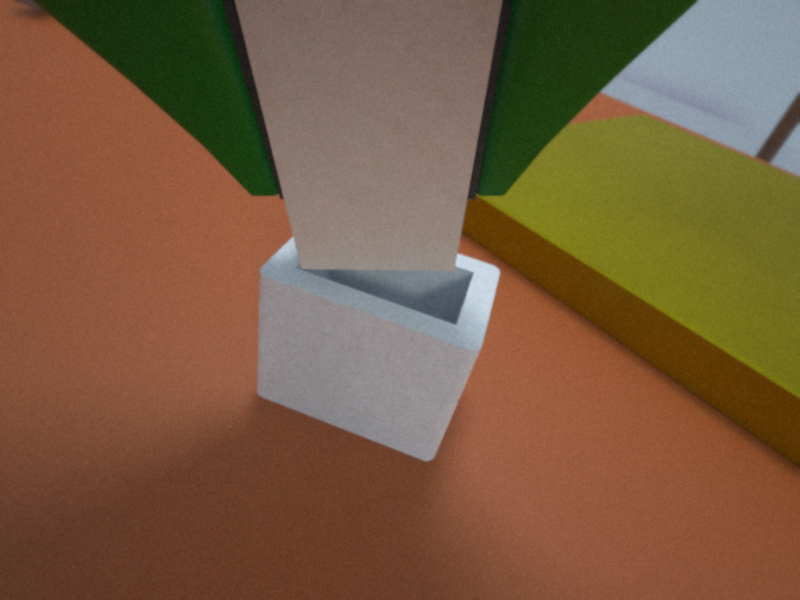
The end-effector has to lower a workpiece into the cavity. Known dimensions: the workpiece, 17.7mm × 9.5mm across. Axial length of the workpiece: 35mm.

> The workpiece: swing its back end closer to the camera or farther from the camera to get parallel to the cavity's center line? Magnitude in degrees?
Farther, 18°
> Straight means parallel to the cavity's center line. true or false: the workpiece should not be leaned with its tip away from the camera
true
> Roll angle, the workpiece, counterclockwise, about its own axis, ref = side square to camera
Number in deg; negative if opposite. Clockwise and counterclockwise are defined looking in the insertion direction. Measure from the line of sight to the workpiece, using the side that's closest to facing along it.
-3
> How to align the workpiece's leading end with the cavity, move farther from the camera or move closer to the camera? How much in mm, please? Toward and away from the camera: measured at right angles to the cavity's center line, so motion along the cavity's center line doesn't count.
0 mm
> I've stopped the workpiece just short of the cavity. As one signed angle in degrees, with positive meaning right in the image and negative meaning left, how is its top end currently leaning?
-8°
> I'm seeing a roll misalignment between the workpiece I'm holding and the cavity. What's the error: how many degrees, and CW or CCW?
19° CCW
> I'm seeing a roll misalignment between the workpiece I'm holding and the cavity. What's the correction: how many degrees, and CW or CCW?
19° CW
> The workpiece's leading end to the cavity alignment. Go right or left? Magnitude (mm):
Right, 2 mm
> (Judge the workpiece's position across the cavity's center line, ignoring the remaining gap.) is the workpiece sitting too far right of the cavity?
no
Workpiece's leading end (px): [379, 241]
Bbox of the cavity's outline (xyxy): [295, 225, 474, 325]
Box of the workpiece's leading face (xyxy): [301, 212, 454, 272]
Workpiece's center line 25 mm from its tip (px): [372, 28]
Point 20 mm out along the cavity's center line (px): [426, 111]
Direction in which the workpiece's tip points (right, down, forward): [-0.02, 0.57, 0.82]
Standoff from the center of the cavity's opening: 4 mm
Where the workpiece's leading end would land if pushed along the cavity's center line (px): [374, 266]
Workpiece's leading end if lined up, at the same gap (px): [395, 245]
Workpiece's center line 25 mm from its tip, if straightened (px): [426, 7]
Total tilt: 20°
